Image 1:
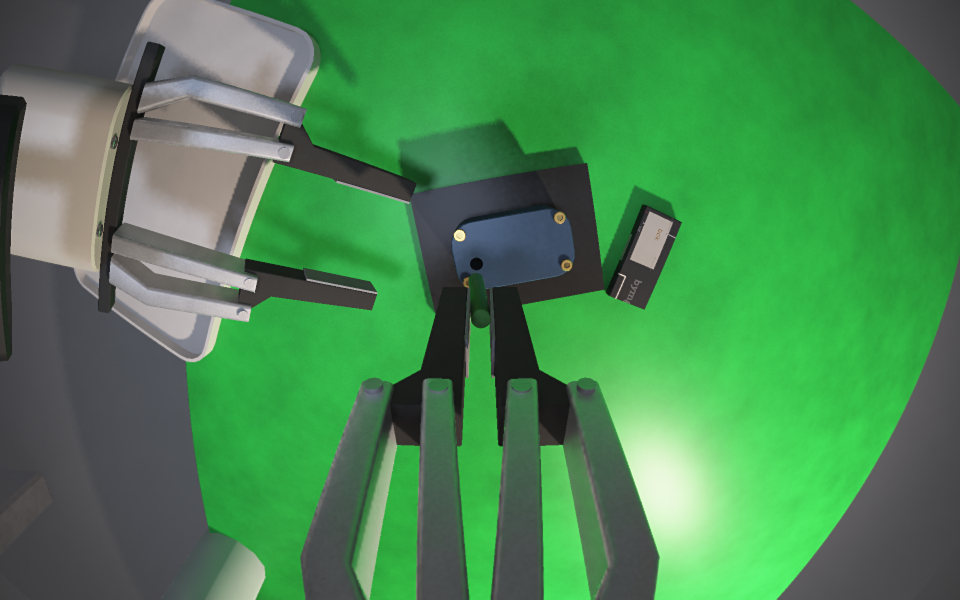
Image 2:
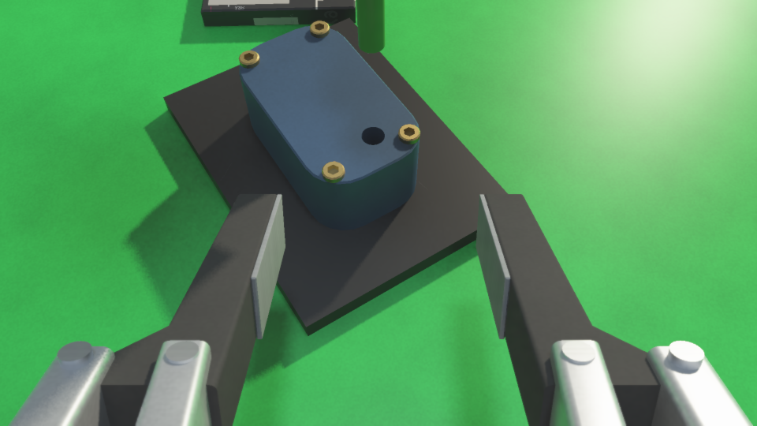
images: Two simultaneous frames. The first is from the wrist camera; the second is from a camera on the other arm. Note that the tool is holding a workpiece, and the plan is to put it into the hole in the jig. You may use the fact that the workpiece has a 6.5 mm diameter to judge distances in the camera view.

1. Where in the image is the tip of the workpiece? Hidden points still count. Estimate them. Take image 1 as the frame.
[475, 279]
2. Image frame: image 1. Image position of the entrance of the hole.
[476, 264]
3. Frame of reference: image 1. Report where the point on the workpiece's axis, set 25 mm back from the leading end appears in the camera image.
[477, 295]
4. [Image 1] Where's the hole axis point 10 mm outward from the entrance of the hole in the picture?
[476, 268]
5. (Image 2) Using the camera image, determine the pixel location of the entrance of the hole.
[373, 135]
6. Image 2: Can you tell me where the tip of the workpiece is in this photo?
[371, 45]
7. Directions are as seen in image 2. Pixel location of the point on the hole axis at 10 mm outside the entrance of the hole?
[372, 112]
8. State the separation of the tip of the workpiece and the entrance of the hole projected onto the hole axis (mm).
34.1 mm
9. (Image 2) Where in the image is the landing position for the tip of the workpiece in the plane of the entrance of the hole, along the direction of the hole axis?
[373, 135]
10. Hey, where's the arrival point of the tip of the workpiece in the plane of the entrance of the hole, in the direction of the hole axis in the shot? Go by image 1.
[476, 264]
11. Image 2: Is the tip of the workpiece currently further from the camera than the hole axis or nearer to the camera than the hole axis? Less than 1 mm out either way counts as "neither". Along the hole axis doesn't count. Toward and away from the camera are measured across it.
neither
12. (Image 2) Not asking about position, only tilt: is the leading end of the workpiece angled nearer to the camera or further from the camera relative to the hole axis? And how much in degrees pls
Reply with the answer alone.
Nearer, 2°
